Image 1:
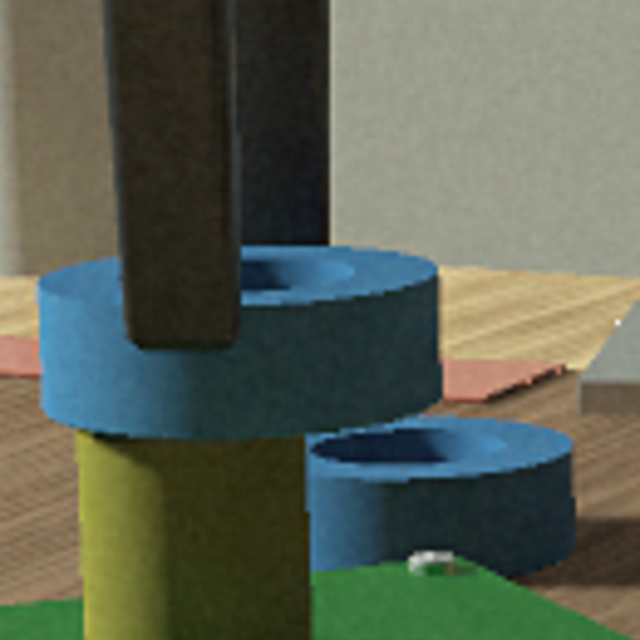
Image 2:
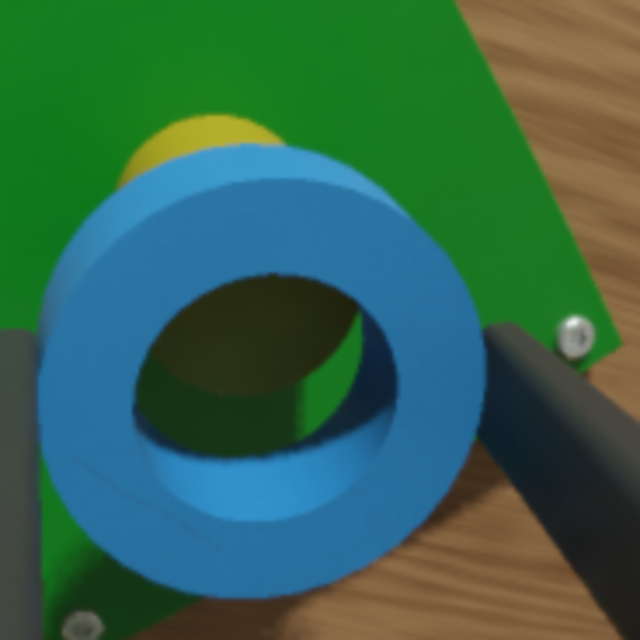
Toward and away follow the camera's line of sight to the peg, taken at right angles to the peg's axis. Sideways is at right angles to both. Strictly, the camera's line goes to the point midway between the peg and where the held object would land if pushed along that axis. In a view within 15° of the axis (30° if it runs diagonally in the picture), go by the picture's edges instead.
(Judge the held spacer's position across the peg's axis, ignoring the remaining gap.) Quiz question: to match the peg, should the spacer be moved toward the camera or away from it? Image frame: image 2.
Toward it
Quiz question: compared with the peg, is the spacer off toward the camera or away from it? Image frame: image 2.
Away from it
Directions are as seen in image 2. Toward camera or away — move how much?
4.5 mm toward the camera.
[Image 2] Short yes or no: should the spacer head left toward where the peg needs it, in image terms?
No
